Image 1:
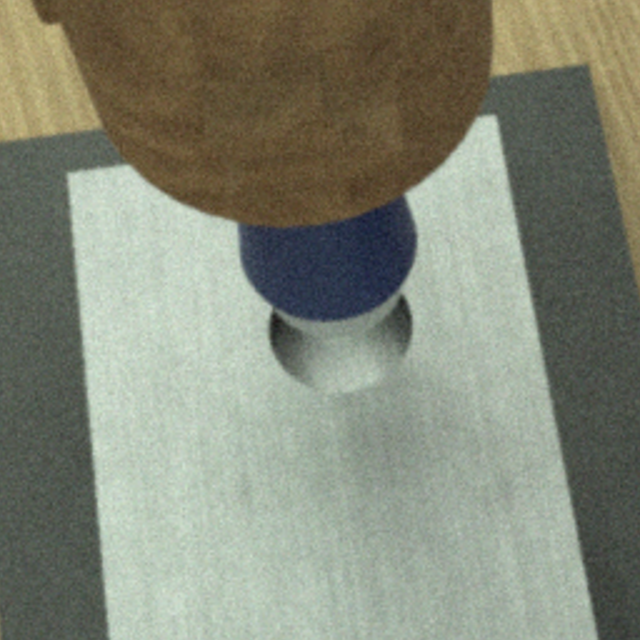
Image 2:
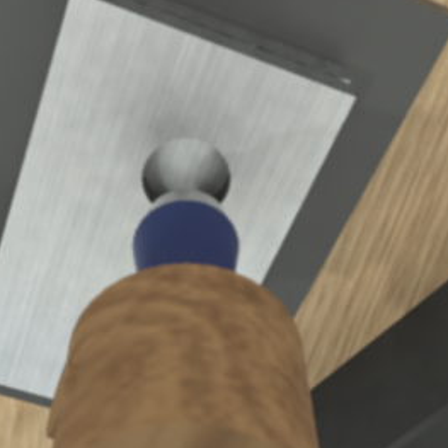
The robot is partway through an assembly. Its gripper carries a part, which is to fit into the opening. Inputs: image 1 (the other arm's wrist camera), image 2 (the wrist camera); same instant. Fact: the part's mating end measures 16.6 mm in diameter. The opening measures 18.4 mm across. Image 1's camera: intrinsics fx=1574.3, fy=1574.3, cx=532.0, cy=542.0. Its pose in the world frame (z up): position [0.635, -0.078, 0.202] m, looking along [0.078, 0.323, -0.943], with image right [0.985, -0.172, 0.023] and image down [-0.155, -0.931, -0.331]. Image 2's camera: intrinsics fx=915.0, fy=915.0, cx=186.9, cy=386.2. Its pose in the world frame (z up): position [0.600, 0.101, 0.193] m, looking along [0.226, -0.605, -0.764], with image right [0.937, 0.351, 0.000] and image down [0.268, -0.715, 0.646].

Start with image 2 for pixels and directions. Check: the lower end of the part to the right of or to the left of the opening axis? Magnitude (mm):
0.0 mm

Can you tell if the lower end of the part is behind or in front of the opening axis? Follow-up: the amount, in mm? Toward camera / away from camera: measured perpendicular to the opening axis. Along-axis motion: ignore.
1.7 mm behind

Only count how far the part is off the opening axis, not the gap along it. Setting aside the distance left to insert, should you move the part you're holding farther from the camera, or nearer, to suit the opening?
Nearer

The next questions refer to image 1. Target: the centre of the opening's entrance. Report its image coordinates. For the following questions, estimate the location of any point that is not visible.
(340, 326)

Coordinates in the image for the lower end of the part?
(335, 277)

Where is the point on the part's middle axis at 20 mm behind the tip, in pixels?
(317, 185)

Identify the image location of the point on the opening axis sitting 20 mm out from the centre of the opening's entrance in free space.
(324, 247)

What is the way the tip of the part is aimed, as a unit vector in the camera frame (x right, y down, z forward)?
[-0.02, 0.33, 0.94]

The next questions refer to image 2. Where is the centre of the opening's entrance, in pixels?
(186, 180)

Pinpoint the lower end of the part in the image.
(185, 225)

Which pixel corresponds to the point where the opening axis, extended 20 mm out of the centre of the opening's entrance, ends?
(186, 229)

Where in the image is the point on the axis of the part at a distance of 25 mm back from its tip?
(185, 298)

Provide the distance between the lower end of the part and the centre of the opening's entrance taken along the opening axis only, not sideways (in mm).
15.5

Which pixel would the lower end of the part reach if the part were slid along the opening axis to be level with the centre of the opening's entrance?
(186, 187)

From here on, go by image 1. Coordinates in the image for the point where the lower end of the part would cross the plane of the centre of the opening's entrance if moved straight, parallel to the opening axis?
(346, 337)
